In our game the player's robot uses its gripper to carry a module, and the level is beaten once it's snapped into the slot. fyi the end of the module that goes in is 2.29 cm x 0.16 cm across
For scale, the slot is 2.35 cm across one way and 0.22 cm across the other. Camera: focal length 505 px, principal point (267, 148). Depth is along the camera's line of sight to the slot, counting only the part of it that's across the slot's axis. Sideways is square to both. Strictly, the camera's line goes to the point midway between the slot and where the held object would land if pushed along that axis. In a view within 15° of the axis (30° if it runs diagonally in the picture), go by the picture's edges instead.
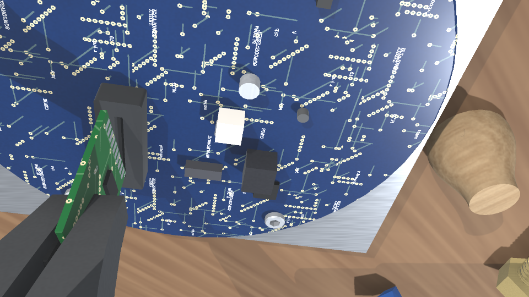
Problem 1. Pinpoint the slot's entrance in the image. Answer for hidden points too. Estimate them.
(120, 148)
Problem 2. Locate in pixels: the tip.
(114, 142)
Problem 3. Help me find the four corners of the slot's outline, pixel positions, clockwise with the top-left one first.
(114, 116), (122, 117), (126, 177), (118, 176)
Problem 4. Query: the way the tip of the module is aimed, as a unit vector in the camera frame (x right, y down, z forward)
[0.01, -0.71, 0.70]
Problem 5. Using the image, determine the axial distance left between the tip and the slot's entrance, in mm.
3.6 mm
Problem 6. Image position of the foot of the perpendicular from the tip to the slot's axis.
(117, 158)
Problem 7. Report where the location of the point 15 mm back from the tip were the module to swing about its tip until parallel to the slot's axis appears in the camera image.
(99, 186)
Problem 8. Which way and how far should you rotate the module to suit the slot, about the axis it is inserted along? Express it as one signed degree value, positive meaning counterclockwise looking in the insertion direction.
-9°
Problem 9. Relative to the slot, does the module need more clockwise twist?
Yes.
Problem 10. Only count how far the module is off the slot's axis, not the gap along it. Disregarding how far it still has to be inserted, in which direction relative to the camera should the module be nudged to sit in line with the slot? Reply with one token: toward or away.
away
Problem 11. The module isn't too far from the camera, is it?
No, it isn't.
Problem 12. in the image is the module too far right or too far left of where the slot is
too far left
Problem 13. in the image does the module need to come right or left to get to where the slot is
right
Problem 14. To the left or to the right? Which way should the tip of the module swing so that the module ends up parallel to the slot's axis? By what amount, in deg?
right, 1°
